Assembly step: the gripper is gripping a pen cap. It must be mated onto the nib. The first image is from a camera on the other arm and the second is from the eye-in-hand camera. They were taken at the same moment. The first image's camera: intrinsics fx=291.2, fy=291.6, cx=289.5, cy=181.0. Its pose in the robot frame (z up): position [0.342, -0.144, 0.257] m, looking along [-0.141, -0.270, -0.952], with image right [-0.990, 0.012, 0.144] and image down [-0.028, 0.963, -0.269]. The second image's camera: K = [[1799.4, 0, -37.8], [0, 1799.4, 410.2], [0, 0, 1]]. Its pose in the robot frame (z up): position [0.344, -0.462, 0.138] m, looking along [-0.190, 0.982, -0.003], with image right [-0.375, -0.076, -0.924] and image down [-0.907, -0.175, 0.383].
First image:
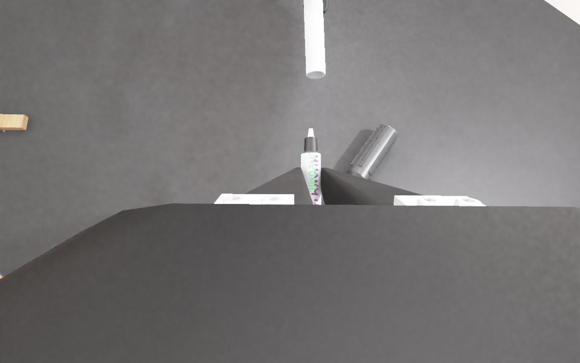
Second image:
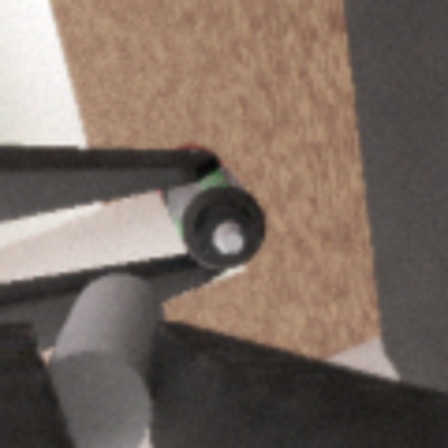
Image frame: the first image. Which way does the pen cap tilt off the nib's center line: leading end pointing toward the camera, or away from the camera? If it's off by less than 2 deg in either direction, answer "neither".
away

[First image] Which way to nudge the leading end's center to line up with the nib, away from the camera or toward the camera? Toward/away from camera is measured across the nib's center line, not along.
away

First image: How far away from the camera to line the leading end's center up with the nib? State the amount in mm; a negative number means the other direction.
+16.6
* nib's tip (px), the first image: (310,129)
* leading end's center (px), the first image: (315,75)
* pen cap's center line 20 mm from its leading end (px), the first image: (314,41)
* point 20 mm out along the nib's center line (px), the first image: (310,98)
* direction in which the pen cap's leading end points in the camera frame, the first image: [0.03, 1.00, -0.06]
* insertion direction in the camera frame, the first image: [-0.01, 0.99, -0.13]
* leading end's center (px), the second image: (119,319)
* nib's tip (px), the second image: (233,243)
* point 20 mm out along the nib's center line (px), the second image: (248,265)
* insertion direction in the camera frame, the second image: [0.05, -0.23, 0.97]
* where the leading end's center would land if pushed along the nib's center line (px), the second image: (113,284)
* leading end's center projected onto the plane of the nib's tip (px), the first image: (316,119)
